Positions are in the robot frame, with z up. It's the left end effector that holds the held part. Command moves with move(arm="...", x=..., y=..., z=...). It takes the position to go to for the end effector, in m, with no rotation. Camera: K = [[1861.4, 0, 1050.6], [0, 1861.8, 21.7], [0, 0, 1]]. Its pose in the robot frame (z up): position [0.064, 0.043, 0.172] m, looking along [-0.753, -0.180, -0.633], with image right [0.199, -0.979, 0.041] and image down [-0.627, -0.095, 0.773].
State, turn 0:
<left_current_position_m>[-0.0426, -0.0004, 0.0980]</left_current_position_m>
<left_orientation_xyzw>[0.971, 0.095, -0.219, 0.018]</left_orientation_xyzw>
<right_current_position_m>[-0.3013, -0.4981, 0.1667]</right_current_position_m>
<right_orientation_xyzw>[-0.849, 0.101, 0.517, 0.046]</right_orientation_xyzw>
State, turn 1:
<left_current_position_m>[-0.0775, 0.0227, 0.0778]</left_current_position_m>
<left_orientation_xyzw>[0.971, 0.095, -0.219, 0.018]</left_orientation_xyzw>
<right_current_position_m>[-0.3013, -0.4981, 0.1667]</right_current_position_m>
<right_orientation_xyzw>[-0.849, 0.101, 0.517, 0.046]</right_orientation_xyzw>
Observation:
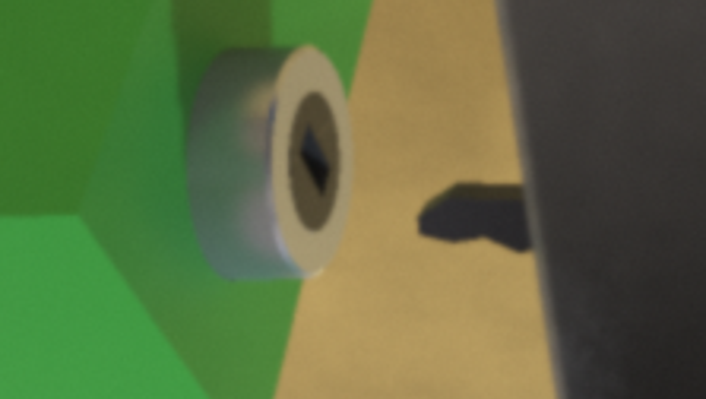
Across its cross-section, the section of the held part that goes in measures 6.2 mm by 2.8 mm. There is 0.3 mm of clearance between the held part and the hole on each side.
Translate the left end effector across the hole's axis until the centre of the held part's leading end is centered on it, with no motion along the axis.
move(arm="left", x=-0.0695, y=0.0243, z=0.0770)

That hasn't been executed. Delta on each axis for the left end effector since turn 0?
[-0.0349, 0.0231, -0.0202]

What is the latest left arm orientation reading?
[0.971, 0.095, -0.219, 0.018]
